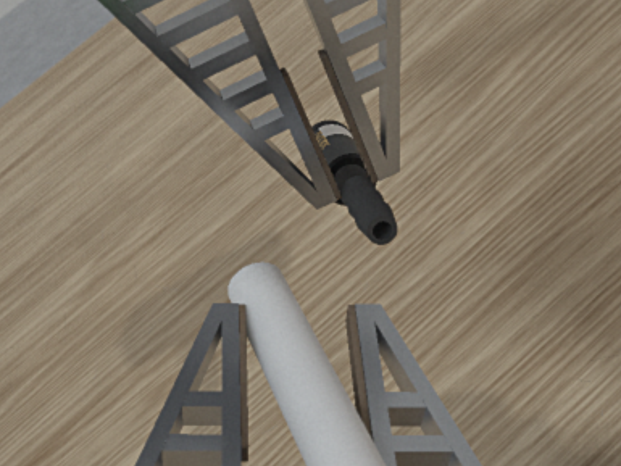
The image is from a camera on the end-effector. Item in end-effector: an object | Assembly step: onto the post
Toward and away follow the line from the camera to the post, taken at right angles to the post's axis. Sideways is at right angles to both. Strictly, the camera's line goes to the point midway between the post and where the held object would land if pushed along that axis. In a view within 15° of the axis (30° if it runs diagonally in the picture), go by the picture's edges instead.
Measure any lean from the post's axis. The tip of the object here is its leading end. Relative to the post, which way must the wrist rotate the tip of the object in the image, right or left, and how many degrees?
Right, 5 degrees
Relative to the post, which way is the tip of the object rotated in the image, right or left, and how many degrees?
Left, 5 degrees
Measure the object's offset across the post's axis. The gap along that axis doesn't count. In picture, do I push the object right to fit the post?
Yes
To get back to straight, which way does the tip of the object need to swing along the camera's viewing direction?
Away from the camera
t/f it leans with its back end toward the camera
false
